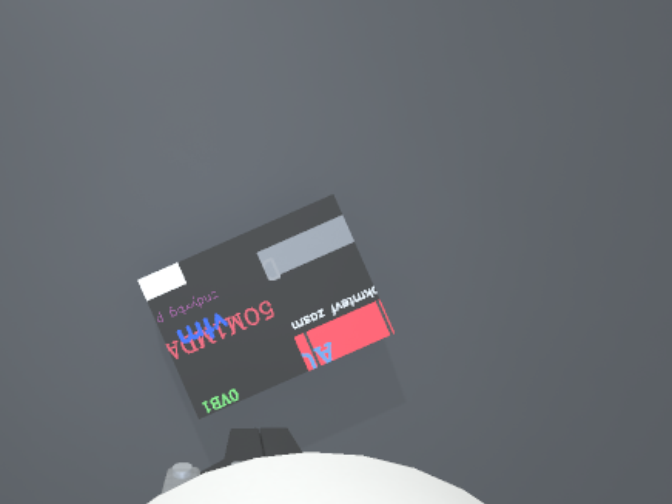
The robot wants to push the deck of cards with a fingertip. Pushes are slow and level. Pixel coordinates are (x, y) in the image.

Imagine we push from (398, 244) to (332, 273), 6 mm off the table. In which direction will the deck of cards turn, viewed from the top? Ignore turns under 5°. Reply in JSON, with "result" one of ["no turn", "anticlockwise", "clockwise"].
{"result": "no turn"}
